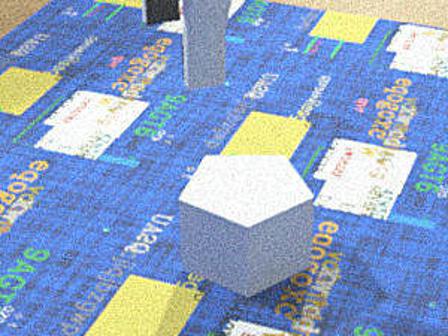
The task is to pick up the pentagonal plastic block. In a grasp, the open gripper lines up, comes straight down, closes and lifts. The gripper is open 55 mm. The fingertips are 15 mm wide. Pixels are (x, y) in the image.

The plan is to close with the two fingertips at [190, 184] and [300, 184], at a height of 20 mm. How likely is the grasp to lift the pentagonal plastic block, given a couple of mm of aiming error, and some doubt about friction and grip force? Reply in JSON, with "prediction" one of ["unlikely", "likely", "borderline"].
{"prediction": "borderline"}
